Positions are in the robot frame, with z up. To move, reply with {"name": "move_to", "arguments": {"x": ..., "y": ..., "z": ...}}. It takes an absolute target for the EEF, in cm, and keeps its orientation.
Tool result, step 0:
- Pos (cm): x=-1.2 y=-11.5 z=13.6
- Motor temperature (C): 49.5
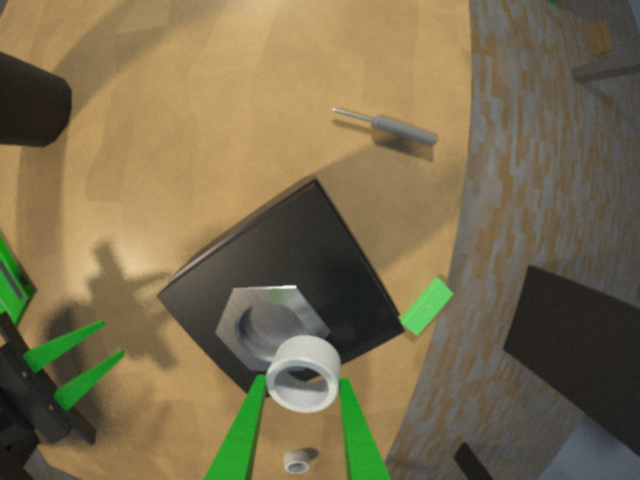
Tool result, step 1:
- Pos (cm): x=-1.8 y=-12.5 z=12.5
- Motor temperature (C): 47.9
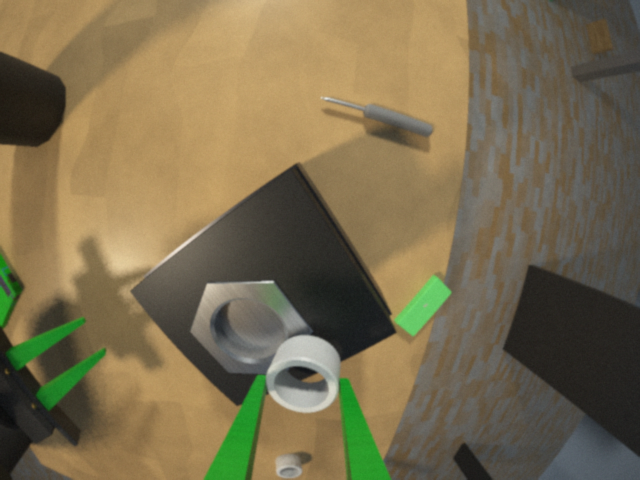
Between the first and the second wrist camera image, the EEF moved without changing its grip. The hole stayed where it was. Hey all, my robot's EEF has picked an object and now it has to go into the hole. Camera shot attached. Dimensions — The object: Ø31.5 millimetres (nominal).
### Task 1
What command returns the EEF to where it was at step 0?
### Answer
{"name": "move_to", "arguments": {"x": -1.2, "y": -11.5, "z": 13.6}}
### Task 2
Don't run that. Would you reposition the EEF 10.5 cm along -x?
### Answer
{"name": "move_to", "arguments": {"x": -12.3, "y": -12.5, "z": 12.5}}
